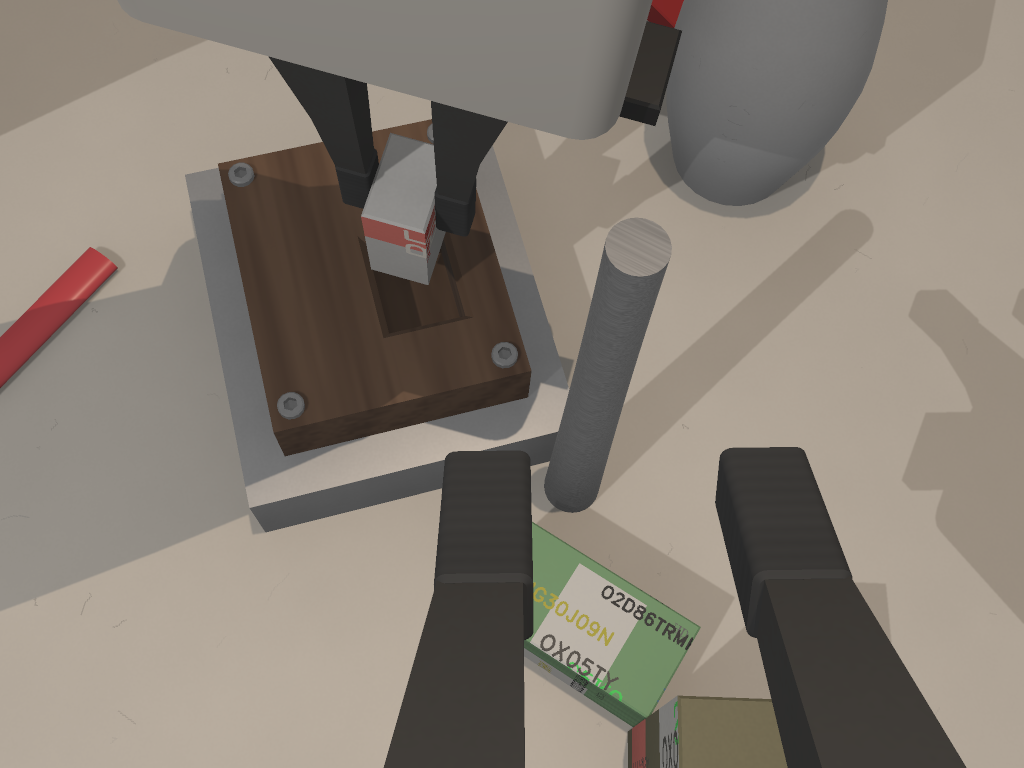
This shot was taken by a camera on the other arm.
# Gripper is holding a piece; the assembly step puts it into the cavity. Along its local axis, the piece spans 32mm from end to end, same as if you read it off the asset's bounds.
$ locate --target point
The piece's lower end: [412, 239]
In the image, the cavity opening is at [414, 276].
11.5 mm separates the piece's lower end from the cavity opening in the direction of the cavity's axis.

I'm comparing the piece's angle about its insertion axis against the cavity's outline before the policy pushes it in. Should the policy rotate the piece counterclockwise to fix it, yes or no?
Yes.

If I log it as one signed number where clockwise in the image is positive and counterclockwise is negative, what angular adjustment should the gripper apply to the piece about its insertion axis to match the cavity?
-31°

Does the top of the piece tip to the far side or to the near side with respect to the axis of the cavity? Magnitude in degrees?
near side, 6°

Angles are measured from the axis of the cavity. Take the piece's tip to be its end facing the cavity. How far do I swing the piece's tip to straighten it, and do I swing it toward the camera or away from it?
6°, toward the camera

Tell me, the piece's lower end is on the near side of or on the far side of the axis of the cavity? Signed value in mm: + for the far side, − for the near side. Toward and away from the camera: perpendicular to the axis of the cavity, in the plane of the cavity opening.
4.2

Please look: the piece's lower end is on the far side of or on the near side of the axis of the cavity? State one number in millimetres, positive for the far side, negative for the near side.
4.2
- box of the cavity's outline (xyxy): [365, 223, 465, 330]
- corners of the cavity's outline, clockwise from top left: [365, 240], [439, 223], [465, 312], [388, 330]
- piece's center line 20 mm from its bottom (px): [409, 204]
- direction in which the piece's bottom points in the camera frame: [-0.04, 0.28, 0.96]
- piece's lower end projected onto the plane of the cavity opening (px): [414, 261]
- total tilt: 6°
